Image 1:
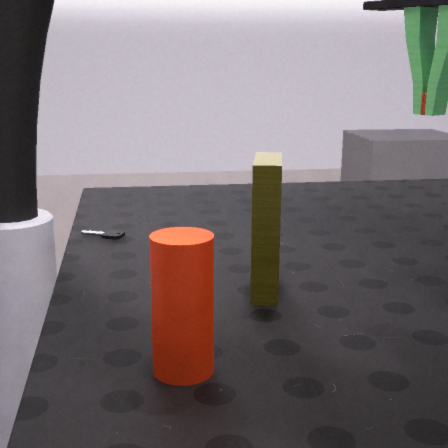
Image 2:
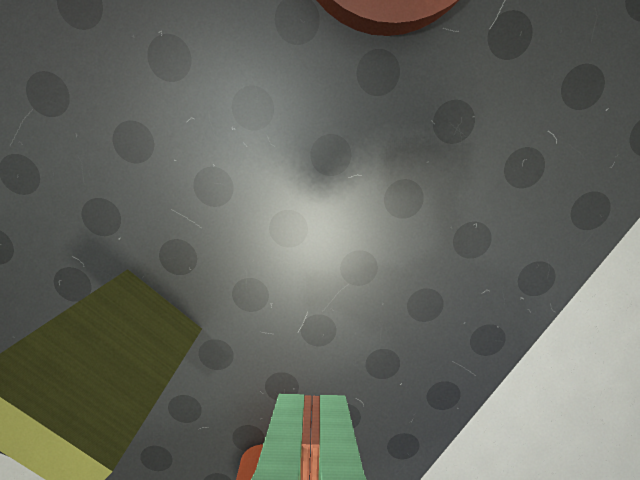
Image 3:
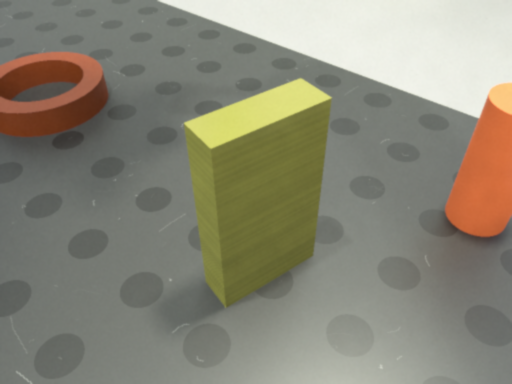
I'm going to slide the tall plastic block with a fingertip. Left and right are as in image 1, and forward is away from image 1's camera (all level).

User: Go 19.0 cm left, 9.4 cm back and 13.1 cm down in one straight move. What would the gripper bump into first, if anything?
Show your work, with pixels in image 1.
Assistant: Path of the gripper's tip: (429, 114) to (155, 336)
Height above the table: 15.9 cm to 2.8 cm
After 19.3 cm, a finger hits the cylinder at (206, 229).
Answer: The cylinder
